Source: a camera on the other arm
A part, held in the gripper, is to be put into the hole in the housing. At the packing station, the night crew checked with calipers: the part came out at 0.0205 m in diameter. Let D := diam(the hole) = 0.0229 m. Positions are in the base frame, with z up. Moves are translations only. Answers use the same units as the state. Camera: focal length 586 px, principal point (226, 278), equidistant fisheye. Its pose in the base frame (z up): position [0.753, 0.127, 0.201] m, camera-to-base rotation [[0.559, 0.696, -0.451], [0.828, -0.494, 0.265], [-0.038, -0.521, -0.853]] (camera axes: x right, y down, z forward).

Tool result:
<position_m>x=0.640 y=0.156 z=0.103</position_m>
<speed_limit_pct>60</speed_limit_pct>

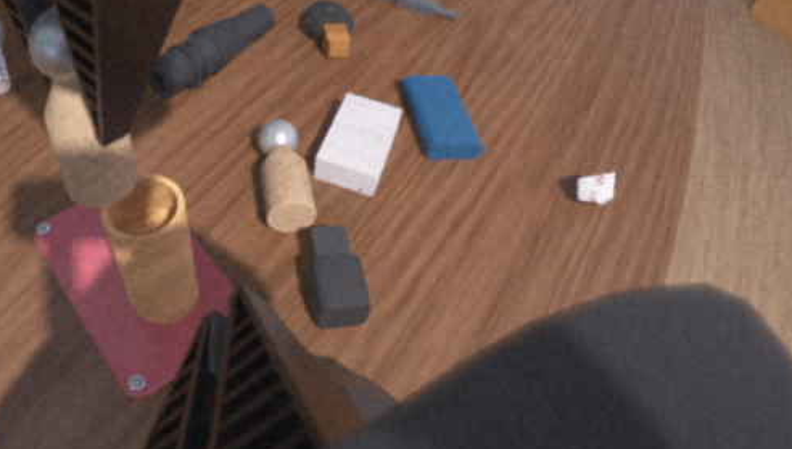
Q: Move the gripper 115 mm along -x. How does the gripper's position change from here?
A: x=-0.115 y=0.000 z=0.000

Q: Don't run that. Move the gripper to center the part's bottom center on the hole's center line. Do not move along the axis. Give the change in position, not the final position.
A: x=-0.002 y=0.010 z=0.000
